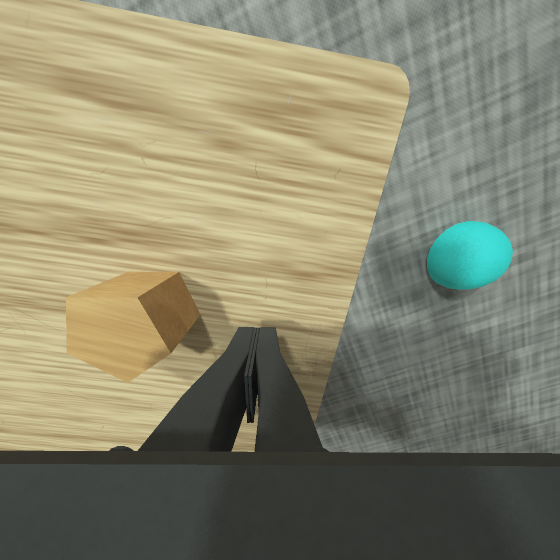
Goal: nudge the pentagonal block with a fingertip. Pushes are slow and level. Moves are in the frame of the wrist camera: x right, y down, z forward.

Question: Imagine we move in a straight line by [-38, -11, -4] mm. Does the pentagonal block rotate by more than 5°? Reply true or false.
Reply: false

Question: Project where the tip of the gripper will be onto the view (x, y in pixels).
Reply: [175, 325]

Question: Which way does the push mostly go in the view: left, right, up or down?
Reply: left

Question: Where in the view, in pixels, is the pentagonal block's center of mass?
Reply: [141, 318]

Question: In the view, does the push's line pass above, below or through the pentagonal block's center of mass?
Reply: Through it
